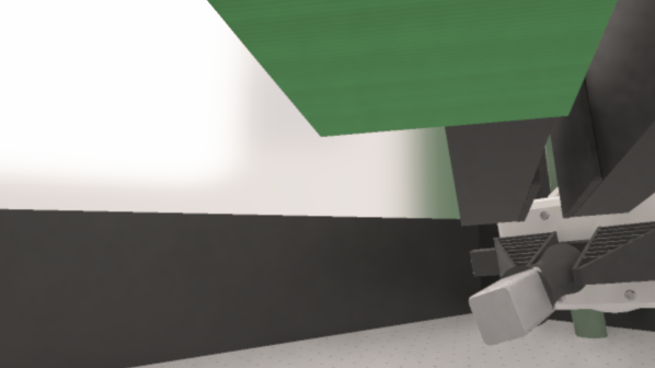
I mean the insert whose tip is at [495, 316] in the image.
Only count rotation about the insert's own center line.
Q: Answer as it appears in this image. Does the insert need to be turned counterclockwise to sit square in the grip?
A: No
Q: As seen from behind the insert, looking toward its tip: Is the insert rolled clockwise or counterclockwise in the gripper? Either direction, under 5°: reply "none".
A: Clockwise
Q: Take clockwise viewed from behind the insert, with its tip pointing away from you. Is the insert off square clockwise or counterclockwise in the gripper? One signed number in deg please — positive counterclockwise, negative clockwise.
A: -14
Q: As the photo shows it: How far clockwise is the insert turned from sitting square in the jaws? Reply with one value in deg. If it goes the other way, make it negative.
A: -14
